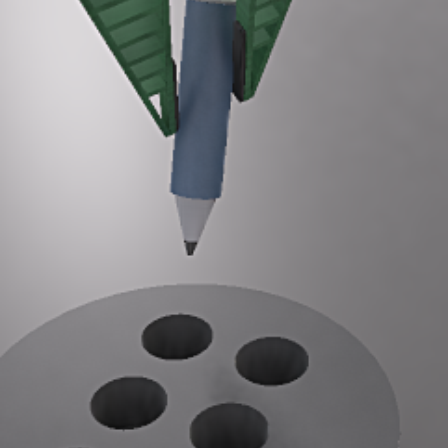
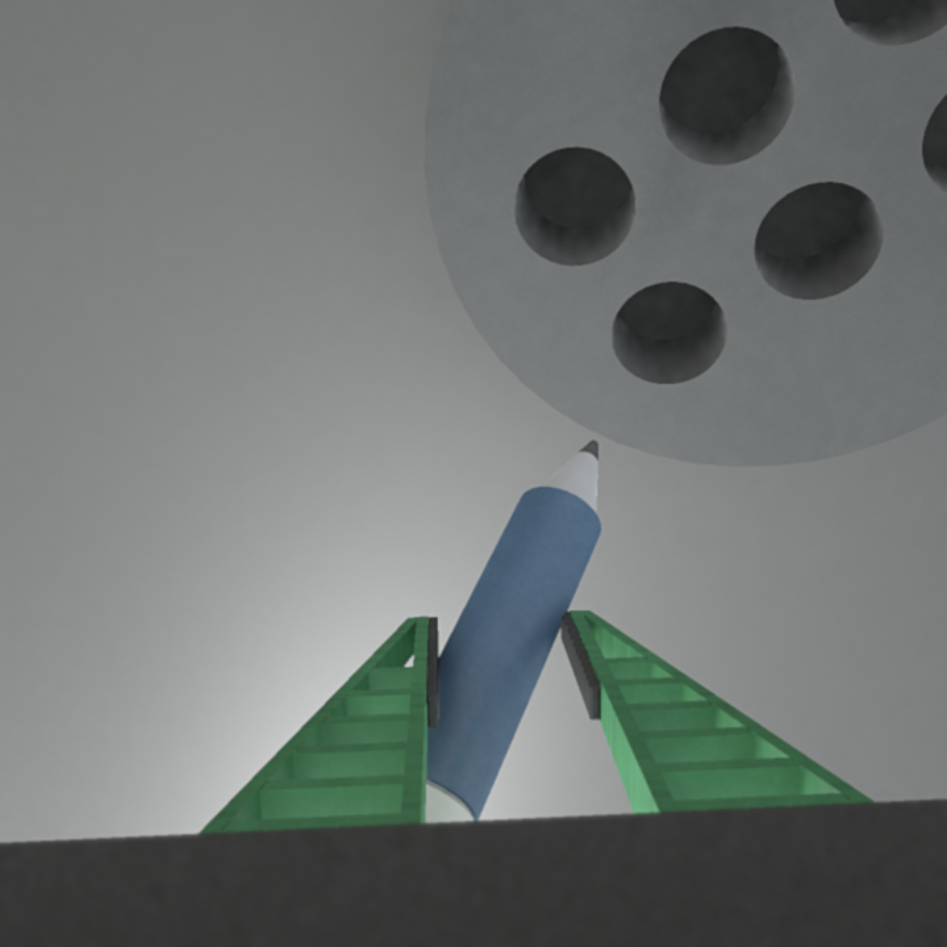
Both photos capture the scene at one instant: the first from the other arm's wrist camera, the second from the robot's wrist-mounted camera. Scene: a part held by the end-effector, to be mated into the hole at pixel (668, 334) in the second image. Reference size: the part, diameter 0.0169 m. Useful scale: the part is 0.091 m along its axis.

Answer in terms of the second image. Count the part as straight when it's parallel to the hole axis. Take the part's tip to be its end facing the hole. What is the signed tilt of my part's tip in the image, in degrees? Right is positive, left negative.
17°

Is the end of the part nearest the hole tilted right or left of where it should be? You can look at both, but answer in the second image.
right

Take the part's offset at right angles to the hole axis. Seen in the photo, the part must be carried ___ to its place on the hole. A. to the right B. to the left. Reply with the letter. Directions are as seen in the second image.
A

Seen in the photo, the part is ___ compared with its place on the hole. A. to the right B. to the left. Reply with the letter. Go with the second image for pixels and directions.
B

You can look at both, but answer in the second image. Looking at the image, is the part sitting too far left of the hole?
Yes

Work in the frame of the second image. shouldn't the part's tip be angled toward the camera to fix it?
no

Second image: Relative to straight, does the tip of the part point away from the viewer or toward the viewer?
toward

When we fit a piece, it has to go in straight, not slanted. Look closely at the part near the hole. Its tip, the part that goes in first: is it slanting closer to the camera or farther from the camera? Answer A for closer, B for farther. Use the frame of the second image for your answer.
A

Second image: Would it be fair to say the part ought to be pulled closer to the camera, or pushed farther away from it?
pulled

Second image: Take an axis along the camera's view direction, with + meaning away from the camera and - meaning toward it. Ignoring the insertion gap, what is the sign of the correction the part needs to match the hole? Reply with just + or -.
-
